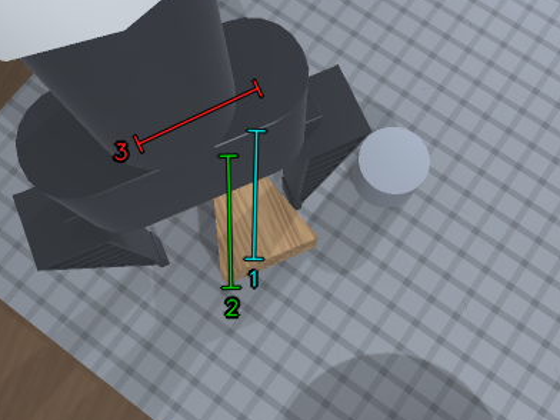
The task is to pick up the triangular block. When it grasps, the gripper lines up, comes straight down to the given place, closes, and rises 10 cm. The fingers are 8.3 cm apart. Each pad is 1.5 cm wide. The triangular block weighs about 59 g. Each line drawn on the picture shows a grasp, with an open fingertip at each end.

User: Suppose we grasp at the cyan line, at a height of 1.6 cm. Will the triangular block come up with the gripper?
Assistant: No
